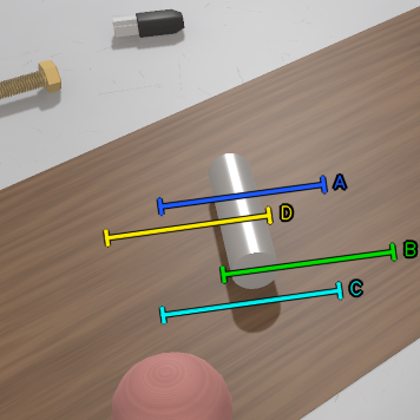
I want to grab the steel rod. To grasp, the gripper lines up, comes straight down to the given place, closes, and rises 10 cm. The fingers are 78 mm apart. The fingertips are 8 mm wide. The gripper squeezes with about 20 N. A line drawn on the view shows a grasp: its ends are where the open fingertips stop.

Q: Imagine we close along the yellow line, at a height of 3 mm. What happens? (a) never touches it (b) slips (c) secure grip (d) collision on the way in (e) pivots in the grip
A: c
